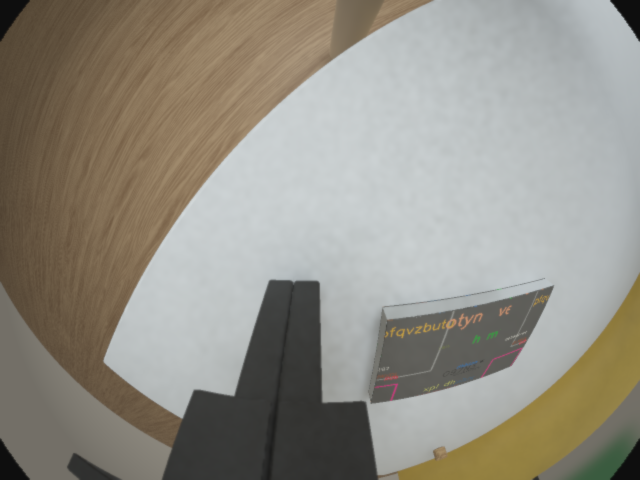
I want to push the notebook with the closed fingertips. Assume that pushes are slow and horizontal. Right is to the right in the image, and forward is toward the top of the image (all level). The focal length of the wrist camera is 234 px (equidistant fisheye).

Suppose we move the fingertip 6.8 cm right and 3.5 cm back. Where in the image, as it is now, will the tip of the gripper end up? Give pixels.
[413, 336]

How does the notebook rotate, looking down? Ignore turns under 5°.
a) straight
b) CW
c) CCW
a
